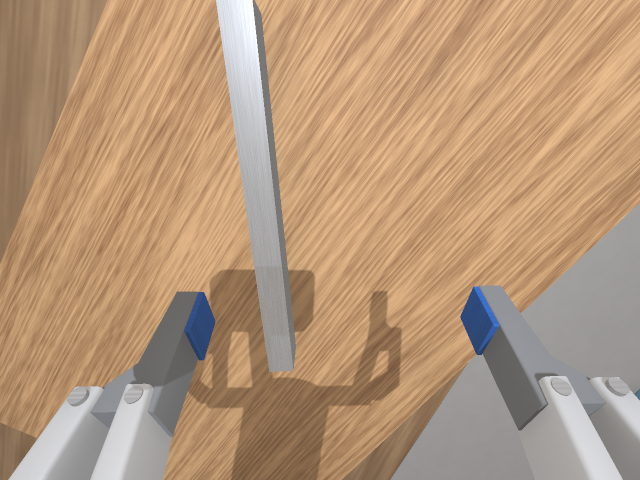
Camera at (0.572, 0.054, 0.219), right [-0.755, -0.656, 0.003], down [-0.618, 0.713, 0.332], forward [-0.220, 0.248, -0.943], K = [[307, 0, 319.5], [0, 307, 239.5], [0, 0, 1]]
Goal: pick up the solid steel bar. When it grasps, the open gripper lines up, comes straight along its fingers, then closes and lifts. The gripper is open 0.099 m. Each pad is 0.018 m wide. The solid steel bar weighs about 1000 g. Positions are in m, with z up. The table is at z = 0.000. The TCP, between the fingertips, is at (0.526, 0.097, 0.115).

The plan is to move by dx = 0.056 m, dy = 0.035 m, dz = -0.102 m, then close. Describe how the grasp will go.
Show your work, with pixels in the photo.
Open fingertips: (162, 214) and (306, 212)
Their height above the table: 0.013 m
Way in: clear.
The fingers overlap it by 0.019 m from their tips.
Width at the pads: 0.018 m
Once gripped, the pads press on it head-on.
Weight: about 1000 g
Center of mass: (265, 215)
The pads can hold that.
Answer: It's held firmly, and lifts cleanly.

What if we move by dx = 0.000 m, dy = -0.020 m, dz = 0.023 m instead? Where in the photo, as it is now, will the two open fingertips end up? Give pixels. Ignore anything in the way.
(222, 304) and (550, 298)

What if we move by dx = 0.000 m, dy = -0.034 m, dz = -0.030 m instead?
(275, 222) and (494, 217)

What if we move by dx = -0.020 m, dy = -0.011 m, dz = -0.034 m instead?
(279, 279) and (479, 275)

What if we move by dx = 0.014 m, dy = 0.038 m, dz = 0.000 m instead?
(130, 348) and (372, 343)
